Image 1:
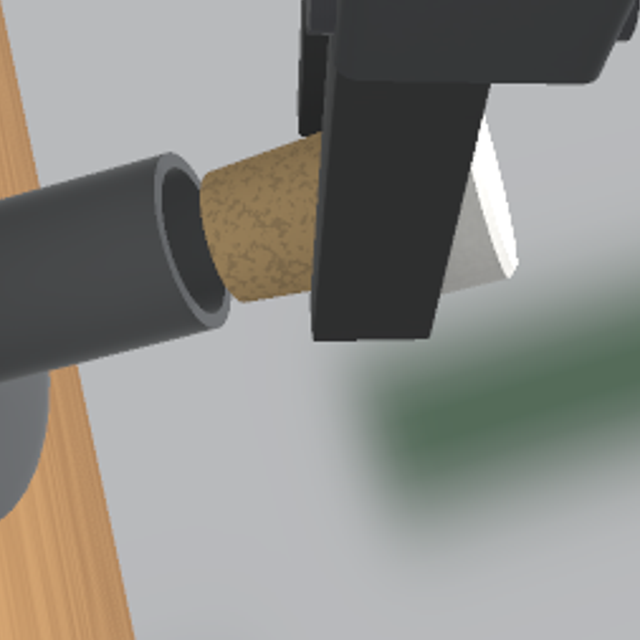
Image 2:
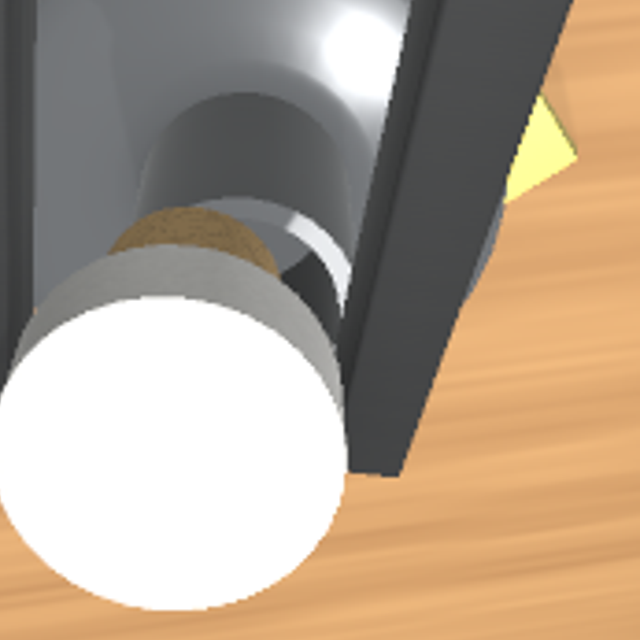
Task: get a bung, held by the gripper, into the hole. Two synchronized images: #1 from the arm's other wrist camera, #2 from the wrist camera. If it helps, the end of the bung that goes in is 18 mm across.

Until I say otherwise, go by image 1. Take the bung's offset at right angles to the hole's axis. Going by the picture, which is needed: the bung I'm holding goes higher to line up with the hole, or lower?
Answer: higher
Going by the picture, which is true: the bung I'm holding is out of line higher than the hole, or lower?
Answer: lower
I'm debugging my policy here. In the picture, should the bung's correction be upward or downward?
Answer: Upward
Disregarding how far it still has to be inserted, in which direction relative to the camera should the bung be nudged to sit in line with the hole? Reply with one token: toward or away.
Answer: away
